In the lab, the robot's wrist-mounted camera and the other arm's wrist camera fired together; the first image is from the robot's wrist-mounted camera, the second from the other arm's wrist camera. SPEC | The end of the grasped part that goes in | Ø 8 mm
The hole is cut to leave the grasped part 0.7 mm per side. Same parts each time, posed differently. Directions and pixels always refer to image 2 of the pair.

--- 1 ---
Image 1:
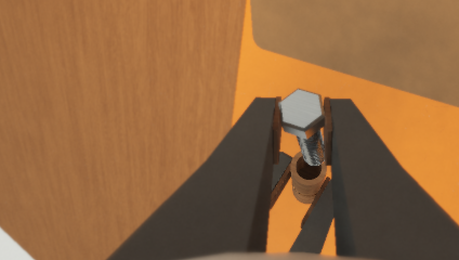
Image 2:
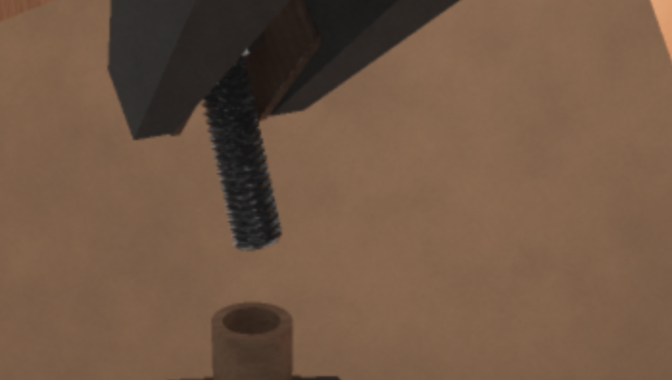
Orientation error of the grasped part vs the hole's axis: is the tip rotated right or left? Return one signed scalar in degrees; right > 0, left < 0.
11
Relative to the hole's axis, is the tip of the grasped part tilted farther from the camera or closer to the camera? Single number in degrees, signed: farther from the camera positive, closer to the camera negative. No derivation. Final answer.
-3
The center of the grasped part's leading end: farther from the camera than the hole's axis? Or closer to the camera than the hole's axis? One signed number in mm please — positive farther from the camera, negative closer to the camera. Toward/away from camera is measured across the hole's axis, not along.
1.8
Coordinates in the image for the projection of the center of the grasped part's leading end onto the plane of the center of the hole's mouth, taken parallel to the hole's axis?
[258, 315]

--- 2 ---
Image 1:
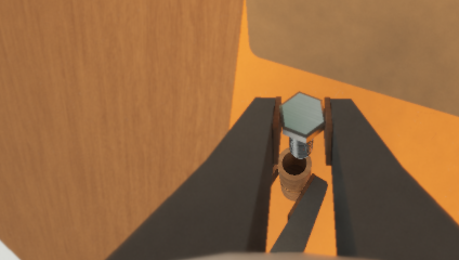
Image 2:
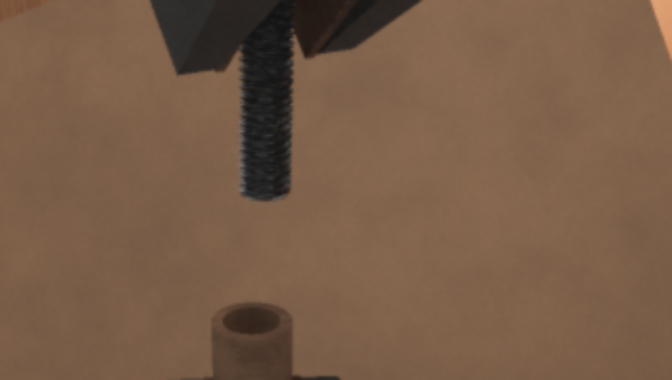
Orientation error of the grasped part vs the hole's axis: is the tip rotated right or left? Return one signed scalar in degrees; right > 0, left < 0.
-1
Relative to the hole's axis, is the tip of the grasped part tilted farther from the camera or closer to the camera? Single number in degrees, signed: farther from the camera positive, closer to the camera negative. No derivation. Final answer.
0
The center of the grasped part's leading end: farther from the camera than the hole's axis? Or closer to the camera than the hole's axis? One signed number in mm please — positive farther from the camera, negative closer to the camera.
1.1
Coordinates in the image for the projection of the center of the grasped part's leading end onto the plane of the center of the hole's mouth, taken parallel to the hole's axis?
[265, 317]

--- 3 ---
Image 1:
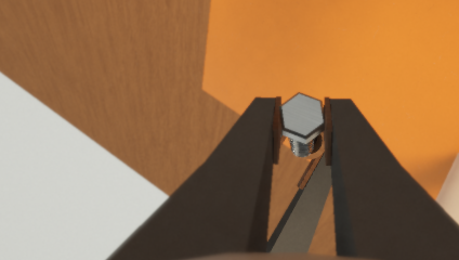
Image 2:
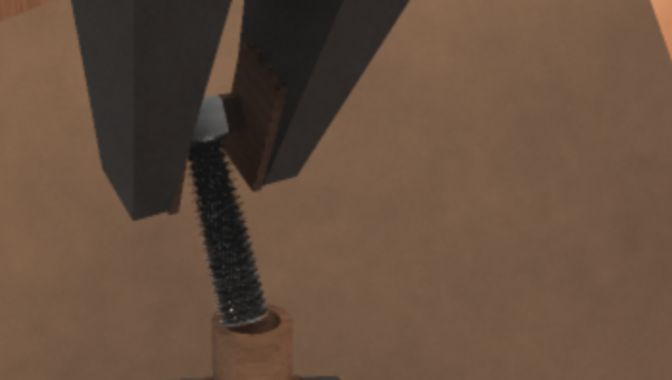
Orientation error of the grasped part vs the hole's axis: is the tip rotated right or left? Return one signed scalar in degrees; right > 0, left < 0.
12
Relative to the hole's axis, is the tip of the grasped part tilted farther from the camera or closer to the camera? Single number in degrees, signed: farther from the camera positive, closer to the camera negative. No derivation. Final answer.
-16
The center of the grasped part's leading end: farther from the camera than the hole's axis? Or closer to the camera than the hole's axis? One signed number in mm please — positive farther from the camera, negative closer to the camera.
-3.0
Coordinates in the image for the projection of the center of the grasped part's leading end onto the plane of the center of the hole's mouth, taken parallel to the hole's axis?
[245, 329]

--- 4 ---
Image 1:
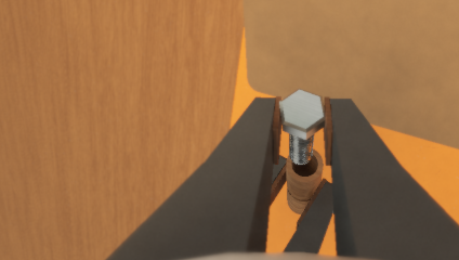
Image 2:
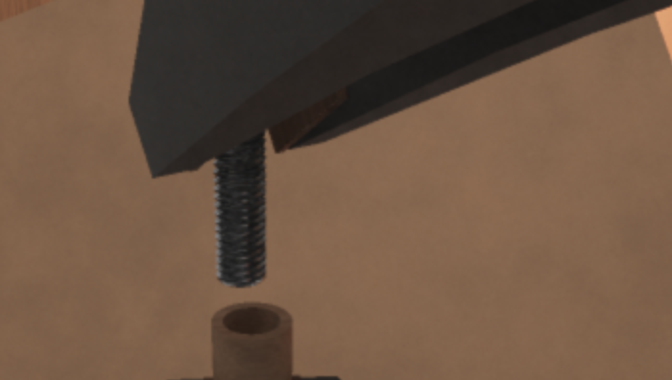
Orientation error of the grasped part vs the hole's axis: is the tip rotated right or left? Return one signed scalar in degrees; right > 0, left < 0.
0
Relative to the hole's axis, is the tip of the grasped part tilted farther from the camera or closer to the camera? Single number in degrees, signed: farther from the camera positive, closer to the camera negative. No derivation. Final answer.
0
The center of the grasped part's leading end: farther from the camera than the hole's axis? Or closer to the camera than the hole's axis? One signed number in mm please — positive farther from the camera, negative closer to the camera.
-0.4
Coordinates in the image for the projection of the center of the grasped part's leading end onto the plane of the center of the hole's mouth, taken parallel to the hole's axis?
[242, 321]

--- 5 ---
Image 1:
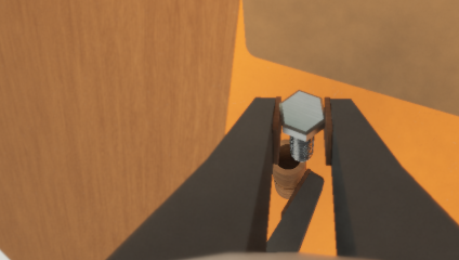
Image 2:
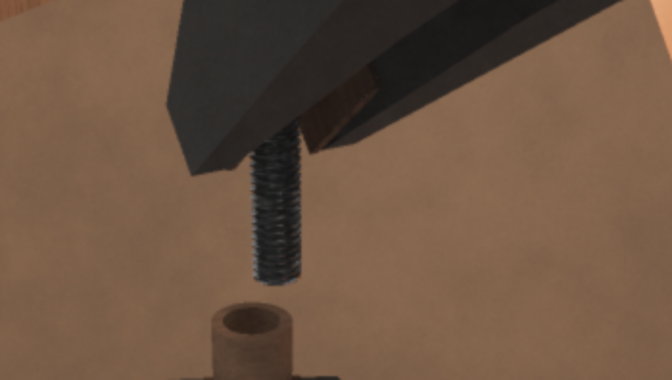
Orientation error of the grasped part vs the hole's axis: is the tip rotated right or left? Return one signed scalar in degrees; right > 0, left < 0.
1
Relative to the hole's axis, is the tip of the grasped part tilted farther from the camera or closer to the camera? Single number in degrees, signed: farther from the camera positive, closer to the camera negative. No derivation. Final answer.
-2
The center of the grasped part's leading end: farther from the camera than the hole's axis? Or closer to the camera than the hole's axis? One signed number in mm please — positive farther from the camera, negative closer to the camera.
2.5
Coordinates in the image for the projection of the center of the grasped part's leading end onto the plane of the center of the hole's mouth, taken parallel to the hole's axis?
[277, 313]

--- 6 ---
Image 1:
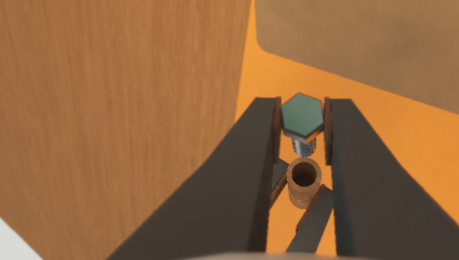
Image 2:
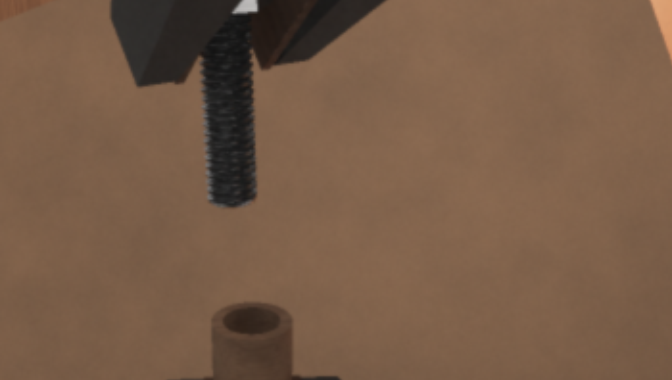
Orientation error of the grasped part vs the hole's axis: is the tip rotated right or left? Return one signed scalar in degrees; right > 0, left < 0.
1
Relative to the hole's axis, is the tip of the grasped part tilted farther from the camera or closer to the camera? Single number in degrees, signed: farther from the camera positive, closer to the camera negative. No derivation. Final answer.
1
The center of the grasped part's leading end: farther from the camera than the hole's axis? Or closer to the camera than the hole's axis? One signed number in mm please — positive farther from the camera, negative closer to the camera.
4.7
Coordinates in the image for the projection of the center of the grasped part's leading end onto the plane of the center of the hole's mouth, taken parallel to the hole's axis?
[234, 307]
